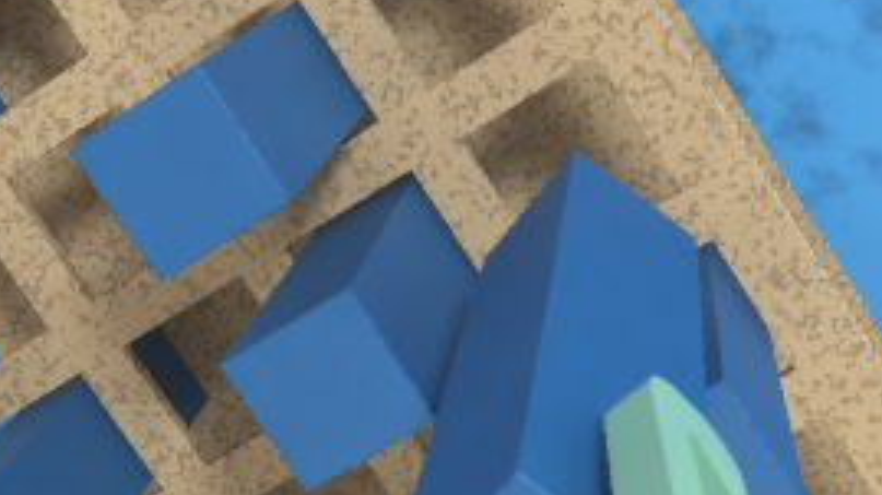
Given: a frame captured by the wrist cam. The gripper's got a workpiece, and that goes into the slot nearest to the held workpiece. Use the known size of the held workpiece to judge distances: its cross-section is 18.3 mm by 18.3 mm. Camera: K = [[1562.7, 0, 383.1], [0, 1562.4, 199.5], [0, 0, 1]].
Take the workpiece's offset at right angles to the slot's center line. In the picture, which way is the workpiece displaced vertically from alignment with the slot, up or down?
Down

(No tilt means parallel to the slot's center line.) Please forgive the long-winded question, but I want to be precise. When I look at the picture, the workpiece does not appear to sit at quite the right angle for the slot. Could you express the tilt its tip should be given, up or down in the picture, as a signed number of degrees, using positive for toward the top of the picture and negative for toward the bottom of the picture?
-4°

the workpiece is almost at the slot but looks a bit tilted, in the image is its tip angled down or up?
its tip is angled up.

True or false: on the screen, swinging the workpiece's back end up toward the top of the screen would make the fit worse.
False

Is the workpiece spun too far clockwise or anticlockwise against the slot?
anticlockwise

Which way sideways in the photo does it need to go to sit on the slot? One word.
left
